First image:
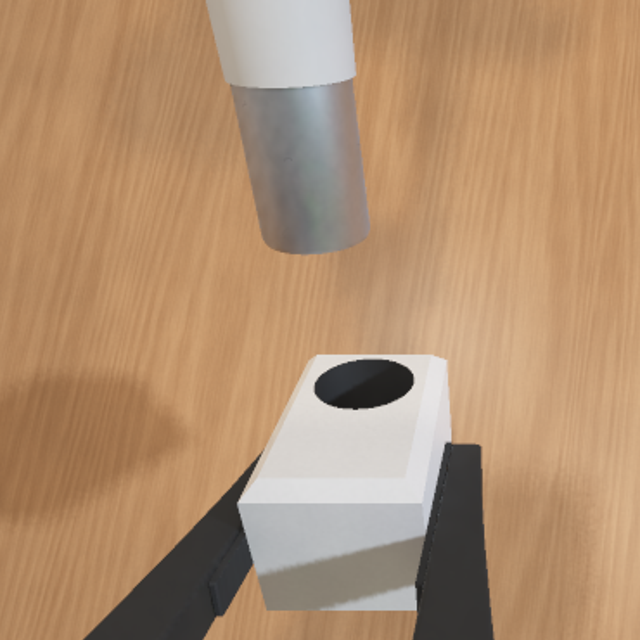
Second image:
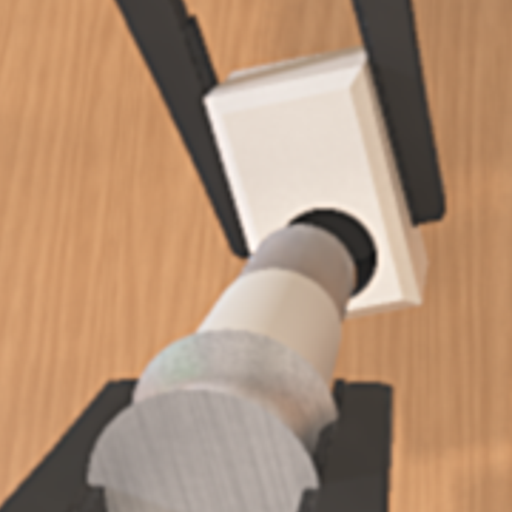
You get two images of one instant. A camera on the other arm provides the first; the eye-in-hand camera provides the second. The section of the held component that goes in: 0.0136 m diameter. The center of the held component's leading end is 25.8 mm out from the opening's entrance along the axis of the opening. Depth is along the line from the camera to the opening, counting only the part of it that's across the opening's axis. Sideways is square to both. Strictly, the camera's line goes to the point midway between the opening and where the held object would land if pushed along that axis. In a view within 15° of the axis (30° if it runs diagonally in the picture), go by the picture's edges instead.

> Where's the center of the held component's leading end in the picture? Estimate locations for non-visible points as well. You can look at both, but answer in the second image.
(302, 274)

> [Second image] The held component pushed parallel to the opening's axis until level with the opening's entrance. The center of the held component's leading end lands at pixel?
(328, 213)

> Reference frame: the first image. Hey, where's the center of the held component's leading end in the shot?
(317, 235)

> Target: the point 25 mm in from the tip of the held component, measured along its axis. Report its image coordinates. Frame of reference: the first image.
(281, 15)

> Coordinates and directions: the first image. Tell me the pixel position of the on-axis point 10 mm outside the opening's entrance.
(356, 324)

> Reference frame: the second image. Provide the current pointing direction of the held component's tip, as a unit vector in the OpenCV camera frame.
[0.01, -0.39, 0.92]

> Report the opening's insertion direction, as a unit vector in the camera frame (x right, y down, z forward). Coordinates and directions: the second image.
[0.01, -0.40, 0.92]

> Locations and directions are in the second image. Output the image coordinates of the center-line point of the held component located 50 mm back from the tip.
(219, 458)

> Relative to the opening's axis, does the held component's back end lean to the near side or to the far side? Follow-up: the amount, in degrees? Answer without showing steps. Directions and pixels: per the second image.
Near side, 1°

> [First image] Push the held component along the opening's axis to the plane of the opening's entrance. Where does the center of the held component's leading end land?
(344, 404)

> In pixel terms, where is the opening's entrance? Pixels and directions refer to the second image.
(327, 256)

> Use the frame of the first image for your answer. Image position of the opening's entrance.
(364, 382)

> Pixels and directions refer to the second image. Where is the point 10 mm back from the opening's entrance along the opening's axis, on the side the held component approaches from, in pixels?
(318, 279)

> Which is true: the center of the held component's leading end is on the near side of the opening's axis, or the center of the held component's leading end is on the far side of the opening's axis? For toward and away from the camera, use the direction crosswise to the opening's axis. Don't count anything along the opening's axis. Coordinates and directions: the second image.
Near side

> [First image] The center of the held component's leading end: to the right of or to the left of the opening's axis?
Left

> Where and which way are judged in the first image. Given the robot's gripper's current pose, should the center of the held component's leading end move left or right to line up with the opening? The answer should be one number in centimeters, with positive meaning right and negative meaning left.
+0.3
